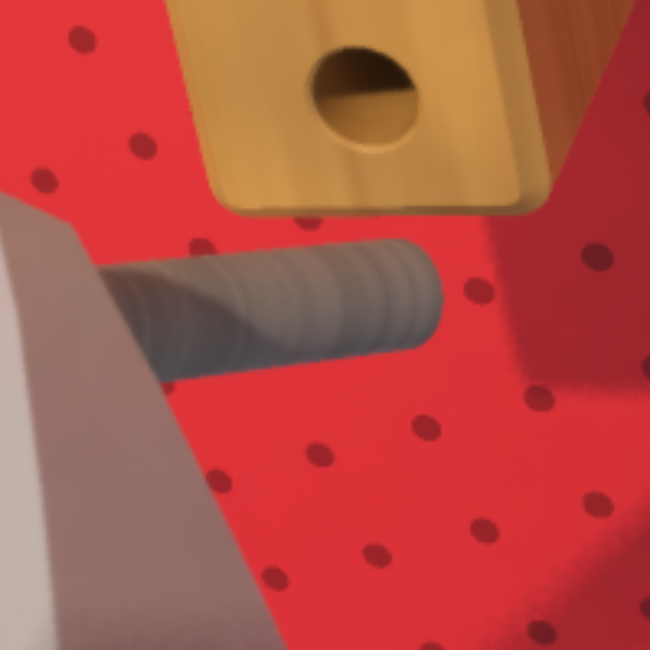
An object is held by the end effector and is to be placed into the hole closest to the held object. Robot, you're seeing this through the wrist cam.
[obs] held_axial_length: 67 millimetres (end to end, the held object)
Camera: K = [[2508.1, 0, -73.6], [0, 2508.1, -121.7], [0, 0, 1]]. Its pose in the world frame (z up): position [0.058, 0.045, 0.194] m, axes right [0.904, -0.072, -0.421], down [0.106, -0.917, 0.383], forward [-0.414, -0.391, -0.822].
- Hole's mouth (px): (363, 99)
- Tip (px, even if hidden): (404, 293)
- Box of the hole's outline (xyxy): [310, 50, 417, 148]
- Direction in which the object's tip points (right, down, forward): [0.78, 0.03, 0.62]
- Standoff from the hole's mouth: 9.3 mm
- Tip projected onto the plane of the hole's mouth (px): (442, 218)
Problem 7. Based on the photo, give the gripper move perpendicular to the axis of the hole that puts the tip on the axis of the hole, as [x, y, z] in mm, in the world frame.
[-5.3, 7.9, 0.0]
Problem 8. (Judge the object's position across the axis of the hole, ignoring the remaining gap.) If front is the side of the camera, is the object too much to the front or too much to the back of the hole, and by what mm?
Too much to the back, 5.0 mm.
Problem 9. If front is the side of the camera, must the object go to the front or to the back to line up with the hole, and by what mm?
To the front, 5.0 mm.
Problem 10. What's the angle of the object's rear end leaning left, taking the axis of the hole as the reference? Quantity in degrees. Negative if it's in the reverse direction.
33
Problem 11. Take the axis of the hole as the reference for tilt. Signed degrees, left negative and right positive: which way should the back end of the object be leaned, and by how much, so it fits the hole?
+33°
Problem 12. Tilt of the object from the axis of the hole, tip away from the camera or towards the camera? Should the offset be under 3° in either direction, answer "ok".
Away
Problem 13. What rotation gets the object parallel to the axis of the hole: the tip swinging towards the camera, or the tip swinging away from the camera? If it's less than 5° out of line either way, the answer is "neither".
Towards
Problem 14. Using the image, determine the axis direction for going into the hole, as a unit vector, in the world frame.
[0.00, 0.00, -1.00]
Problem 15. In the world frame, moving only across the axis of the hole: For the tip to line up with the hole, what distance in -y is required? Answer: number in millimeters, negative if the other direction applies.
-7.9
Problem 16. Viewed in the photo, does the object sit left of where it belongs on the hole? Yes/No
No
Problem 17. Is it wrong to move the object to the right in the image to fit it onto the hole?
Yes
